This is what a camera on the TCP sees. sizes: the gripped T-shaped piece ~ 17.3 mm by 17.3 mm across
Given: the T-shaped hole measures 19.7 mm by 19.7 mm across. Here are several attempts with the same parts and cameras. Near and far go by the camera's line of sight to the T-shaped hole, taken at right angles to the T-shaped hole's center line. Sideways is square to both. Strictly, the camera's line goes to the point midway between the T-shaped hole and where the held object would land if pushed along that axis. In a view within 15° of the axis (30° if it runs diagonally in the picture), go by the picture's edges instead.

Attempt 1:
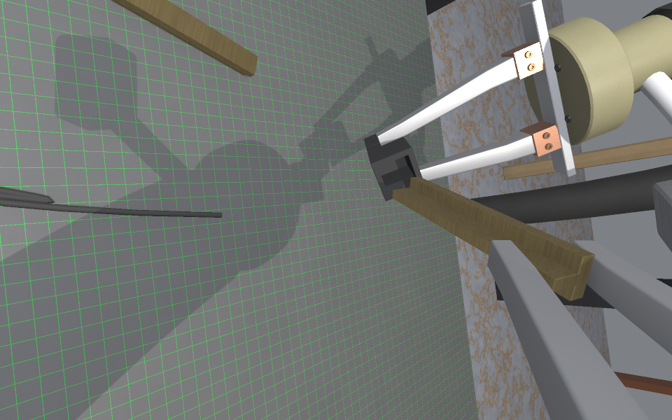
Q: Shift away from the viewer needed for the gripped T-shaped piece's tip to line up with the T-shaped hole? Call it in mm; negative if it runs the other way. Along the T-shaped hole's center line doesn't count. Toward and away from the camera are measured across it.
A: -5

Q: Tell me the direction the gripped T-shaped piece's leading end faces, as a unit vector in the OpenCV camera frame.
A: [-0.38, -0.33, 0.86]

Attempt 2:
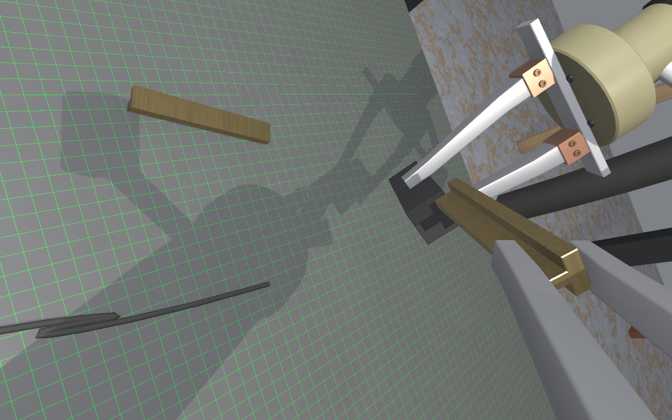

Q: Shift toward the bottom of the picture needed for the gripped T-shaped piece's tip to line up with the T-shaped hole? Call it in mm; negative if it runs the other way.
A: 16

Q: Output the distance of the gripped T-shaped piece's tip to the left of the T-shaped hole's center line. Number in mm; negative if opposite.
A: -6

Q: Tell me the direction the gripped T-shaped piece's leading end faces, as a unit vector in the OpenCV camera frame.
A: [-0.08, -0.31, 0.95]

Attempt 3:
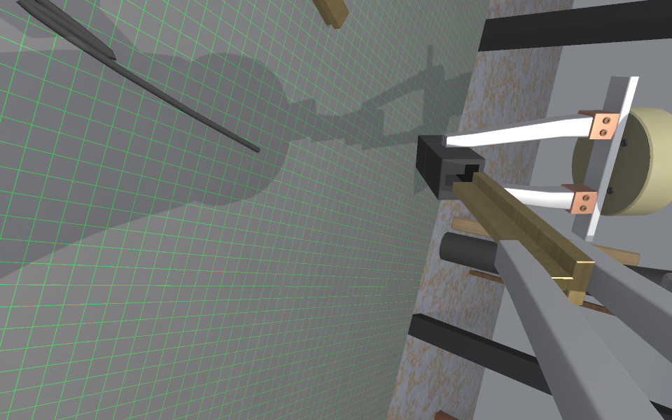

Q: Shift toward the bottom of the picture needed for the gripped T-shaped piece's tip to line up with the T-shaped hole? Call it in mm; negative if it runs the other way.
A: 0

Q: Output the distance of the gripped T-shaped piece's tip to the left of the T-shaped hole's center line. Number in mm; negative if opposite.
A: 0

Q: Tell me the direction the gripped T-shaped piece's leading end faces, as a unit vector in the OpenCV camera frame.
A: [0.02, -0.38, 0.93]

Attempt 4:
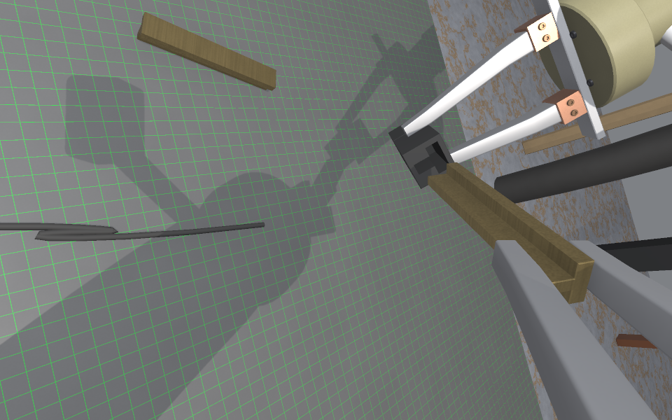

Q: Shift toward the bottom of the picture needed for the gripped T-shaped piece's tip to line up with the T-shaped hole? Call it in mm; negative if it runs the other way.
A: -3

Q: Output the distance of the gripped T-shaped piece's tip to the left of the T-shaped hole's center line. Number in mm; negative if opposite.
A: -2

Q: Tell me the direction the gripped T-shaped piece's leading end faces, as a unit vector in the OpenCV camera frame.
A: [-0.15, -0.43, 0.89]

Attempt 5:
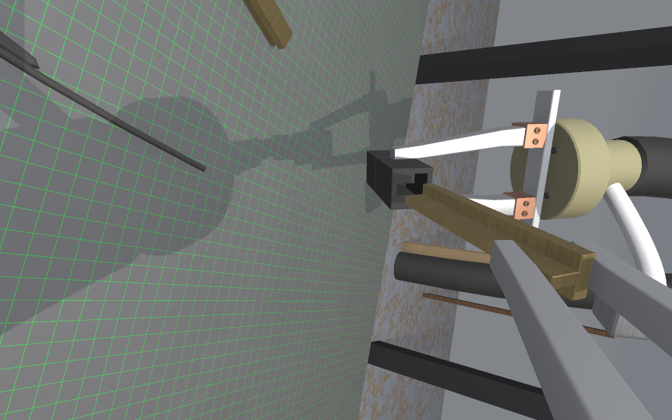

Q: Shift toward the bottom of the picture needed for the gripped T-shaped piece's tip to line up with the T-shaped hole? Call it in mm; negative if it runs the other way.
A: -1

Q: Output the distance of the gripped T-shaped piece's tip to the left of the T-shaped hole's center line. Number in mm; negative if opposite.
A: 2

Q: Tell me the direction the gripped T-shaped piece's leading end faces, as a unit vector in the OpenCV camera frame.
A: [-0.30, -0.29, 0.91]

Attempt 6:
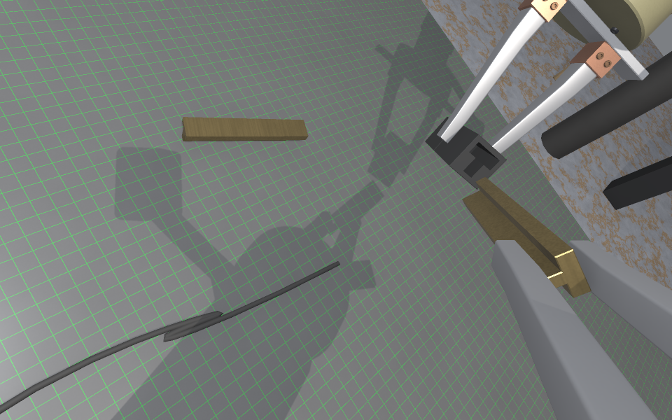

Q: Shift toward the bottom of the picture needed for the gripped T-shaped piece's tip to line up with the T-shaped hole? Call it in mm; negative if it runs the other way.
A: -13

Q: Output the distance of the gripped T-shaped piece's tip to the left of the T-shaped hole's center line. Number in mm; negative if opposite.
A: 8

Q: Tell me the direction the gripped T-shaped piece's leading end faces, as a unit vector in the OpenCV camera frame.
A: [0.10, -0.31, 0.95]

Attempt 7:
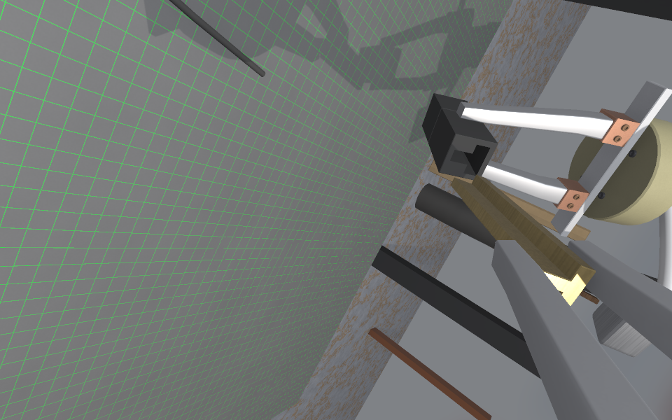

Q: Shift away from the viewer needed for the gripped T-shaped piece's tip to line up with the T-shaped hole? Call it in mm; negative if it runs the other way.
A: -9

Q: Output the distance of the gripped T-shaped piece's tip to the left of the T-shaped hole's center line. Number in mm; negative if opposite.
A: 8

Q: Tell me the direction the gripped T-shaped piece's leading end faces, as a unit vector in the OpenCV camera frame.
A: [0.02, -0.38, 0.93]

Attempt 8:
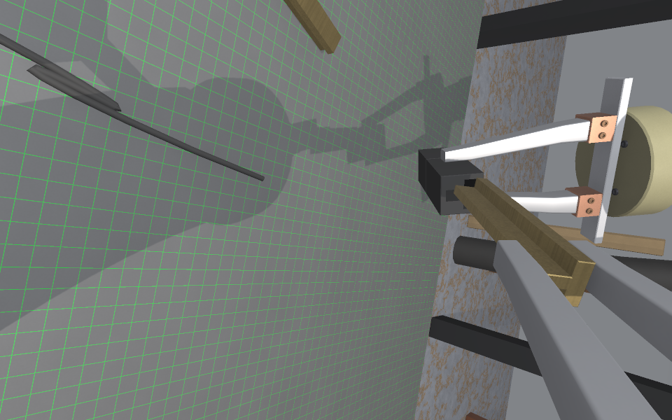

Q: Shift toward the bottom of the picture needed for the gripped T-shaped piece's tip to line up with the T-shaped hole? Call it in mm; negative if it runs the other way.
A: 7

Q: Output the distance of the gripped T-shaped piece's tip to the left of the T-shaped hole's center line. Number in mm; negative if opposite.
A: 0

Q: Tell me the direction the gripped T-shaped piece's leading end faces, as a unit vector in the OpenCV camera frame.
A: [0.03, -0.35, 0.94]
